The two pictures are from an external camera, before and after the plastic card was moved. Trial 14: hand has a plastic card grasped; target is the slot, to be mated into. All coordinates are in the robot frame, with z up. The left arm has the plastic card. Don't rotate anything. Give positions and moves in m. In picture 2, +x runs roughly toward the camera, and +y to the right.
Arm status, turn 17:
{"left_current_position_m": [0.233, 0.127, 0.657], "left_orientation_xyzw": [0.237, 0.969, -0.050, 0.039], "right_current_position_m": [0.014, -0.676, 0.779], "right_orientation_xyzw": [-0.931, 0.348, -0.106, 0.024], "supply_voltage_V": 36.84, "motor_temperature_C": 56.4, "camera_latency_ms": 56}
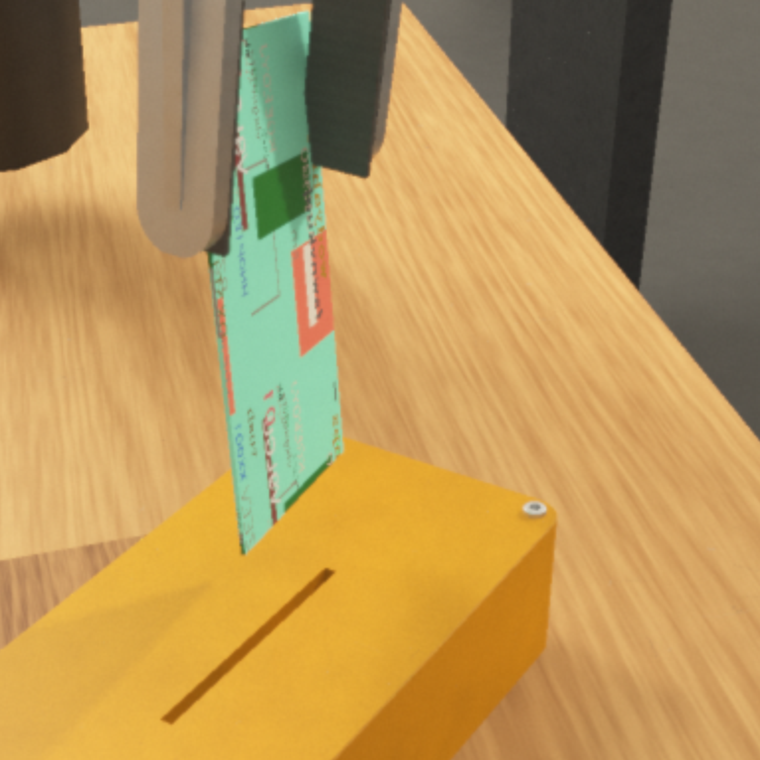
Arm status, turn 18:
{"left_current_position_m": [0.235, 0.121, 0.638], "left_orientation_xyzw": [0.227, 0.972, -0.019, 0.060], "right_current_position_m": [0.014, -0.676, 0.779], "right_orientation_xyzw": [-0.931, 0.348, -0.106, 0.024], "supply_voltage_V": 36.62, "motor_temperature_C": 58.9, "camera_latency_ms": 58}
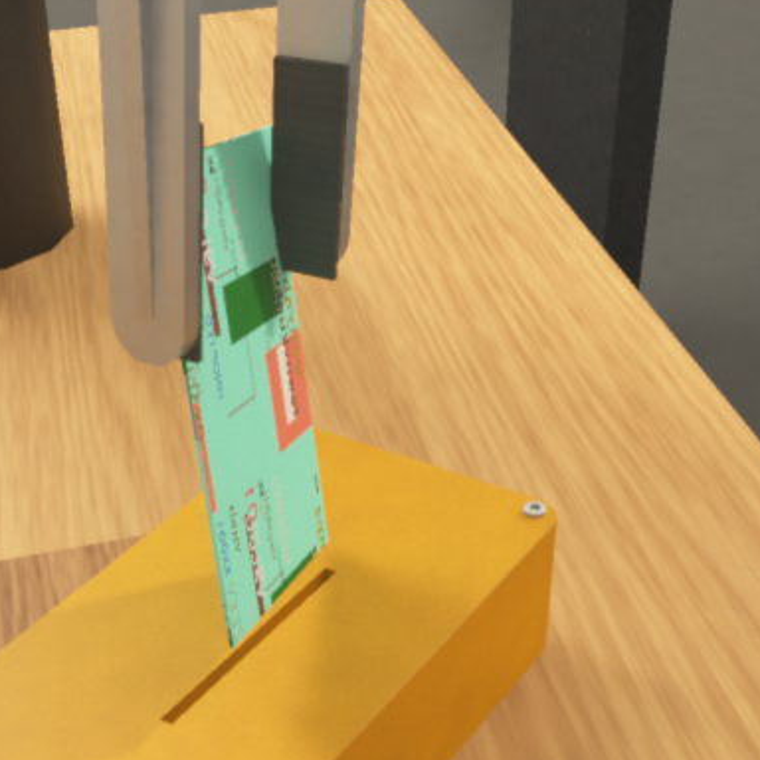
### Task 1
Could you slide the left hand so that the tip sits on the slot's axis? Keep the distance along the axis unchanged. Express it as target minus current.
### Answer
[0.007, -0.006, 0.000]

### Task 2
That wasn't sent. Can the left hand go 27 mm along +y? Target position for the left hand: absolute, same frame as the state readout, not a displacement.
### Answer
[0.235, 0.148, 0.638]
